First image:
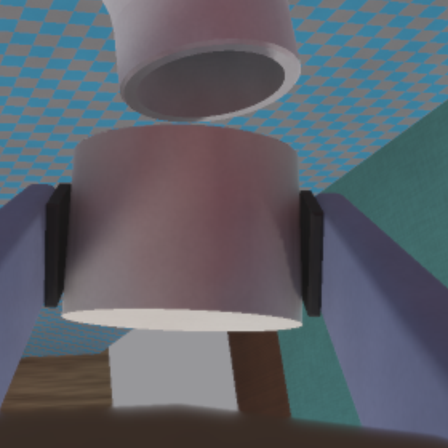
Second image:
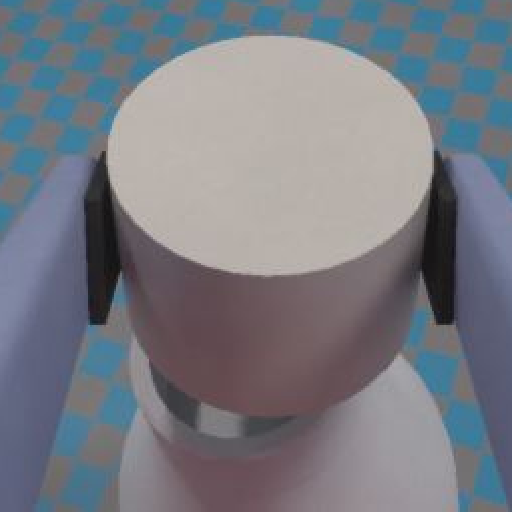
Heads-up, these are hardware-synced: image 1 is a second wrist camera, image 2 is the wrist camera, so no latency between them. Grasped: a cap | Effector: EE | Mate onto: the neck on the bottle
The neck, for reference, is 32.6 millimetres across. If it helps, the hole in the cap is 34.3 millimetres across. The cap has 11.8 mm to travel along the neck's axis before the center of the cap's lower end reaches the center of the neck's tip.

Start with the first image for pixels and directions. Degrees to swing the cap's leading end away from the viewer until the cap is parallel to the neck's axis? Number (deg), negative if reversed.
6
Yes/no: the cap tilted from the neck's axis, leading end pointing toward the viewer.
yes
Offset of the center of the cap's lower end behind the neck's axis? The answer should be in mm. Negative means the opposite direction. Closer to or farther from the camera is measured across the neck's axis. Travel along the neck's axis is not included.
1.5
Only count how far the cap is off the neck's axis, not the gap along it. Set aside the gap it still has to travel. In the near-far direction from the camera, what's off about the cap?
It's too far from the camera.
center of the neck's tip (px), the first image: (210, 86)
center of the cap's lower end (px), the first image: (185, 155)
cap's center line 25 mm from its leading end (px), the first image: (181, 305)
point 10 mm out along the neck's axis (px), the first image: (218, 138)
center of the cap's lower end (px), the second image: (270, 285)
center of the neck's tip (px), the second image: (241, 343)
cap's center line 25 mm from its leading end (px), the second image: (270, 156)
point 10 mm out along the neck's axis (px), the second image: (229, 308)
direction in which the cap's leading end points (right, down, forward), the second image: [0.01, 0.79, 0.61]
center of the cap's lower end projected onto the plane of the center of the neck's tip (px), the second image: (282, 328)
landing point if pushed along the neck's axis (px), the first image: (177, 94)
